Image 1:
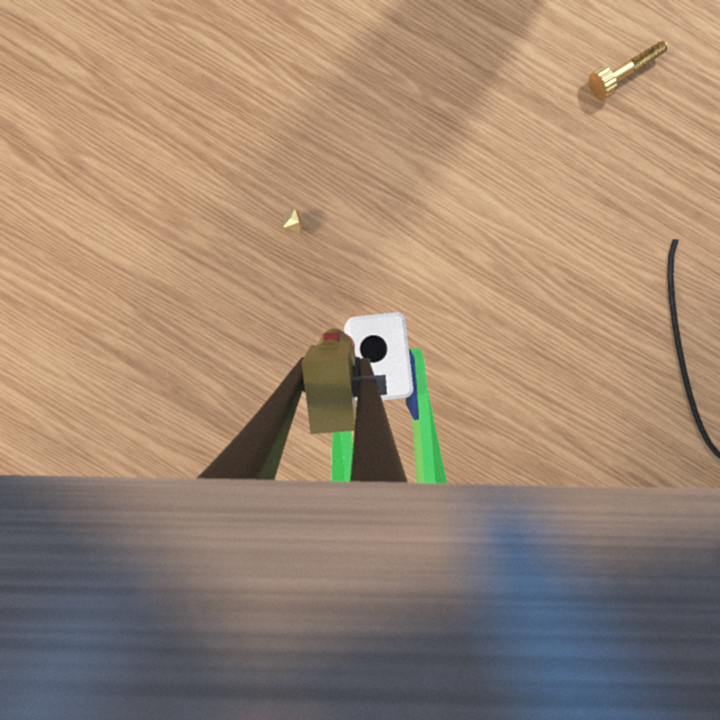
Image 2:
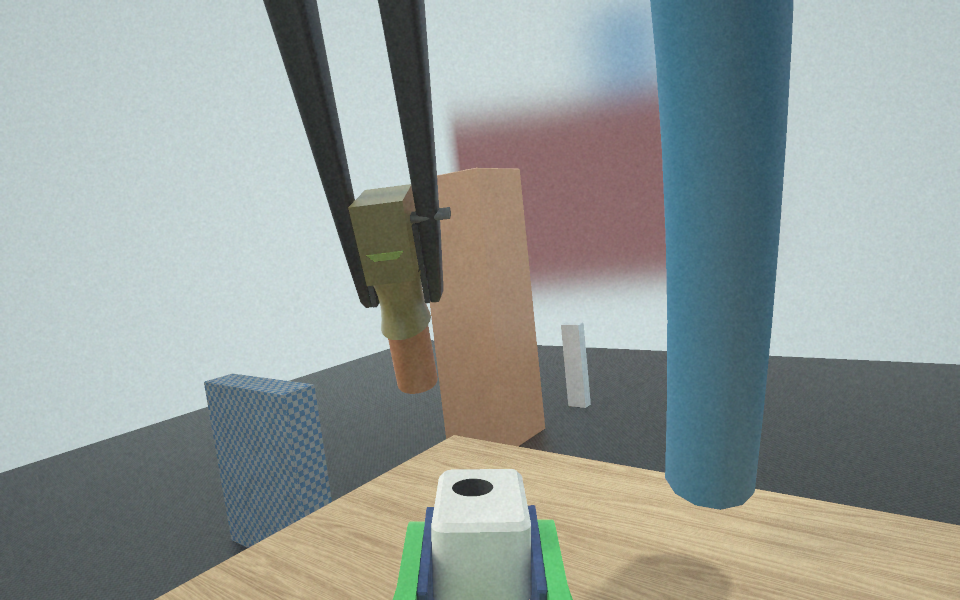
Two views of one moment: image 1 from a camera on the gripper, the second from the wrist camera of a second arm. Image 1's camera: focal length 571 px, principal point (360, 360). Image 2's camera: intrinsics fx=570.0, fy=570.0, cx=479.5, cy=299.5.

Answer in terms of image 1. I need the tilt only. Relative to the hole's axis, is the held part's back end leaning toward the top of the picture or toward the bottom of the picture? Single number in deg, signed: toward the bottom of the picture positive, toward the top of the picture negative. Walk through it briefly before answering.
Tip at (339, 346)
50 mm back along its center line: (329, 393)
If it were straight, that would be at (344, 342)
The difference has a component of 50.9 px toward the bottom of the picture
At about 3.64 px/mm, that's 50.9 / 3.64 = 14.0 mm
Its back end leans asin(14.0 / 50) = 16° that way, so its tip points toward the top of the picture
=> +16
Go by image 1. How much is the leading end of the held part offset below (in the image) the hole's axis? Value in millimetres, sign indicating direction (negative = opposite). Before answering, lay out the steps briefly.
Tip at (339, 346), hole at (373, 348)
Gap along the axis ≈ 29.5 mm
Pushed straight in, it lands at (337, 348)
Its miss has a component of 0.3 px toward the top of the picture
Scale that way ≈ 2.42 px/mm
Offset = 0.3 / 2.42 = 0.1 mm
=> -0.1
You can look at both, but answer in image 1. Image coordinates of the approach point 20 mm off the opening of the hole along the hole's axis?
(378, 347)
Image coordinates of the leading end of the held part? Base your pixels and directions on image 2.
(418, 383)
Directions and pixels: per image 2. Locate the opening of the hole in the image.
(472, 487)
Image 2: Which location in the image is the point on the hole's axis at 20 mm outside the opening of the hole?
(471, 418)
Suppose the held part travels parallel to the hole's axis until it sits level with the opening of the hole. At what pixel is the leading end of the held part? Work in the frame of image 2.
(420, 485)
